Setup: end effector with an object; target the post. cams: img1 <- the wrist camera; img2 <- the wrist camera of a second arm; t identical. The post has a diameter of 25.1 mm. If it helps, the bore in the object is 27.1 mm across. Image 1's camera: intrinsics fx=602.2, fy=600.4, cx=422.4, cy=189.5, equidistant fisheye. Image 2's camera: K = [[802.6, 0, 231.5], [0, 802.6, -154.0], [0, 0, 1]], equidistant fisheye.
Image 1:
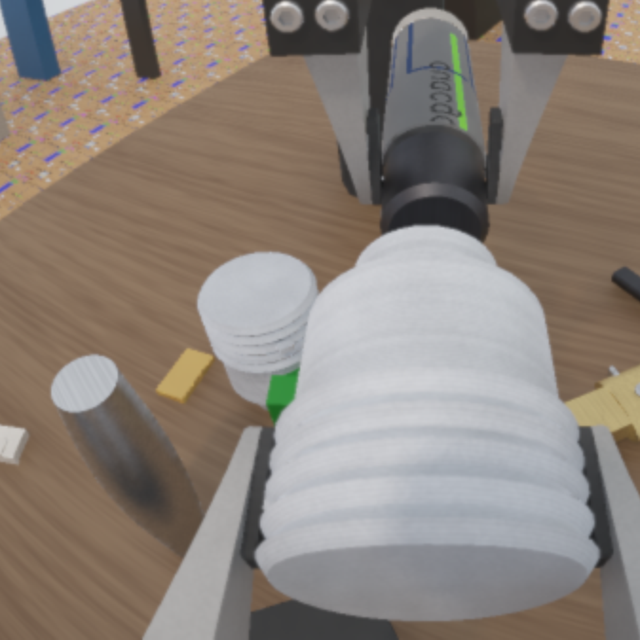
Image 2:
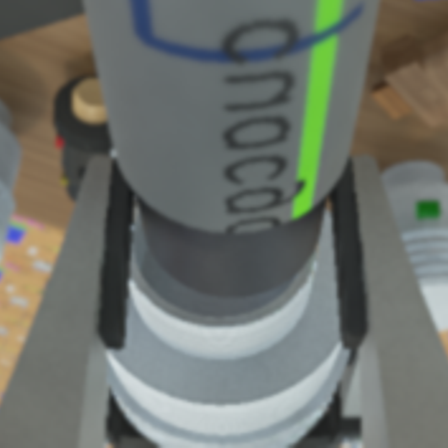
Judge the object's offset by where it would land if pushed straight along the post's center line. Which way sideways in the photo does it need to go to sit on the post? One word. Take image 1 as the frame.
right

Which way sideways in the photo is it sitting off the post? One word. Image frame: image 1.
left

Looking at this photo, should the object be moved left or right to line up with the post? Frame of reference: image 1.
It should be moved right.

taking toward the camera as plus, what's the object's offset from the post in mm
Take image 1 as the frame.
-3.0 mm

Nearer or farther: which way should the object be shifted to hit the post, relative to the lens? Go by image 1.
Nearer
